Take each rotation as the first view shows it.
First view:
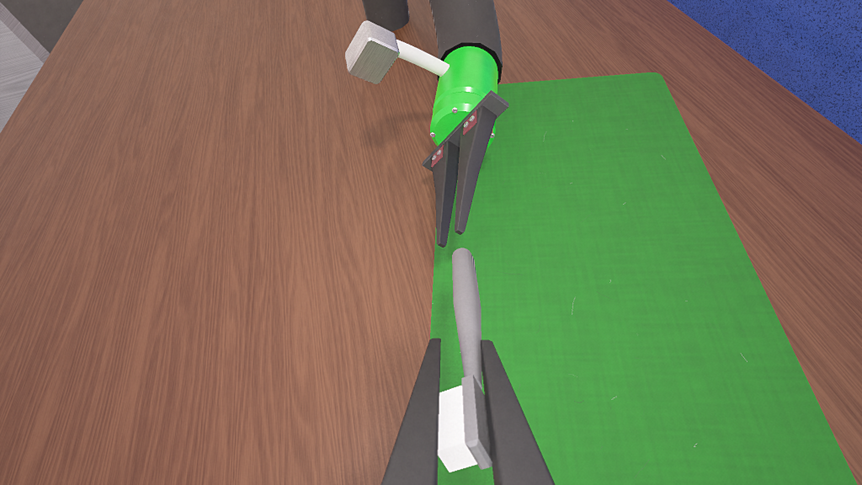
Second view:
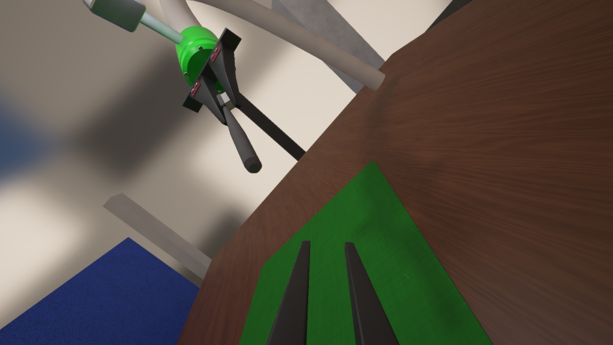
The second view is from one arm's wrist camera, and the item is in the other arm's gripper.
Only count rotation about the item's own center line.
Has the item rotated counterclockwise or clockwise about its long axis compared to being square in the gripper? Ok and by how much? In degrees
Counterclockwise, 26 deg
